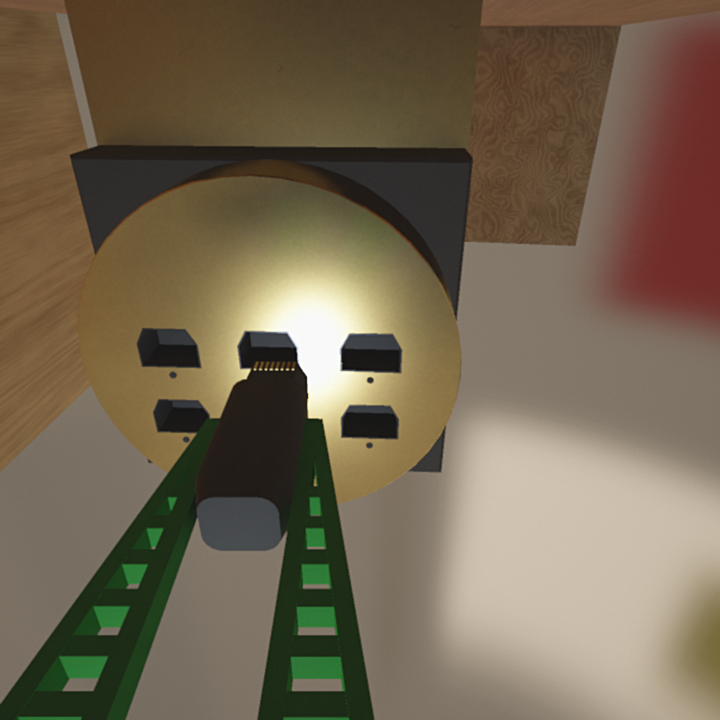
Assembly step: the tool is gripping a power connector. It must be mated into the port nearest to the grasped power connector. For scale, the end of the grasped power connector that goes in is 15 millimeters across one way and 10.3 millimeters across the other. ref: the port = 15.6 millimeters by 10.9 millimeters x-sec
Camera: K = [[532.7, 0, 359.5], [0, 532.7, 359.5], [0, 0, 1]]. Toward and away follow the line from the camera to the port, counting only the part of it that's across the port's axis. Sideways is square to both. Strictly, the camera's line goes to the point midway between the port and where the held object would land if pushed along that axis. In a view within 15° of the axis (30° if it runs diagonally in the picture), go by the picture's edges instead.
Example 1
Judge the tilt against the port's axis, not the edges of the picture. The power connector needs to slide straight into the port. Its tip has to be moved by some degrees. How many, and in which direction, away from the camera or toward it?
2 degrees, toward the camera.
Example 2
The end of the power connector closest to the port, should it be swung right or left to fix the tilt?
It should be swung right.
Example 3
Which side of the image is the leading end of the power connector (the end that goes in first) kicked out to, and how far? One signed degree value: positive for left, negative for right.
2°
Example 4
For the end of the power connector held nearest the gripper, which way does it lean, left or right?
right
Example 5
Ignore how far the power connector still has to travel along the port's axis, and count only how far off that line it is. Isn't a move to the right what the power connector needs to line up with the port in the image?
No
